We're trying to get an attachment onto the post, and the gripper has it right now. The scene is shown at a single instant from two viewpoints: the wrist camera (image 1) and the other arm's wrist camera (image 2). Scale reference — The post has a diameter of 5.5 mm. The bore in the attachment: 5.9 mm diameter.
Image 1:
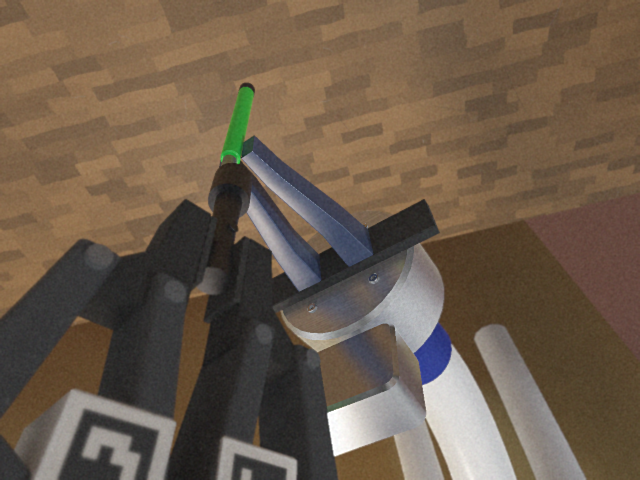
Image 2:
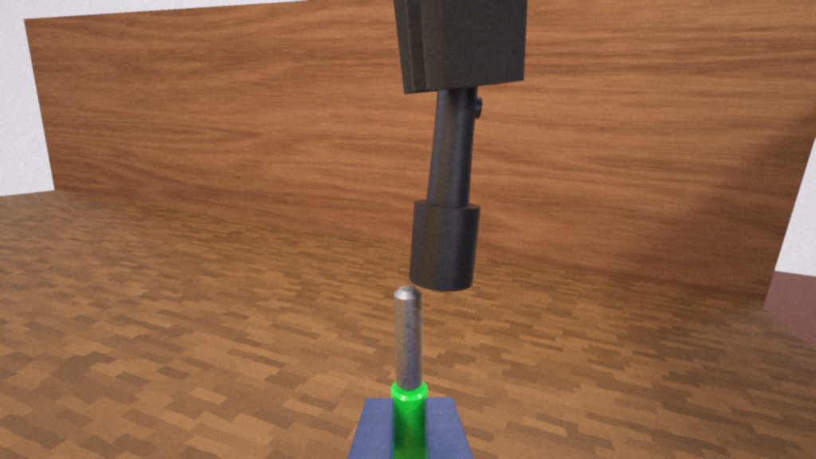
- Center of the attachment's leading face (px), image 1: [233, 179]
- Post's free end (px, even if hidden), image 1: [222, 191]
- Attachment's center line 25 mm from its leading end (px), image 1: [225, 218]
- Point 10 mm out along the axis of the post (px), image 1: [218, 208]
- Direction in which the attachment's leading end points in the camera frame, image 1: [-0.07, -0.56, 0.83]
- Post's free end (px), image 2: [407, 288]
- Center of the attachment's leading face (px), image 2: [440, 281]
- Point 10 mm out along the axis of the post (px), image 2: [407, 238]
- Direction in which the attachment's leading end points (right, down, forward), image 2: [-0.07, 0.98, 0.19]
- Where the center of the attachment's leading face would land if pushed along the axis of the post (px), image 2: [440, 284]
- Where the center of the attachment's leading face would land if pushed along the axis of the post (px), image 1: [233, 178]

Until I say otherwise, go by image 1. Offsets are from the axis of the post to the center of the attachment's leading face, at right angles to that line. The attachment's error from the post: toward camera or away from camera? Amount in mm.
Toward camera, 6.1 mm.

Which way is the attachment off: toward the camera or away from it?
Toward the camera, 6.1 mm.

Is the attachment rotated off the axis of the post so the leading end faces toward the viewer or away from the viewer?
Away

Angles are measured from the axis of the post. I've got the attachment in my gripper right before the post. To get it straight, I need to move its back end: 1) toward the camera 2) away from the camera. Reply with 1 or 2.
2

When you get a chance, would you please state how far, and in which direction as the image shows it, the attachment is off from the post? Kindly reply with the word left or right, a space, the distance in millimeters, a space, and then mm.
right 2.7 mm

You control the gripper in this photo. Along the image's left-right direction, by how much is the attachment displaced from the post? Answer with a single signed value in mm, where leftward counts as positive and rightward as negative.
-2.7 mm

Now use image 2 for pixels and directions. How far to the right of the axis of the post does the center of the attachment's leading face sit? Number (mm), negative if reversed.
6.4
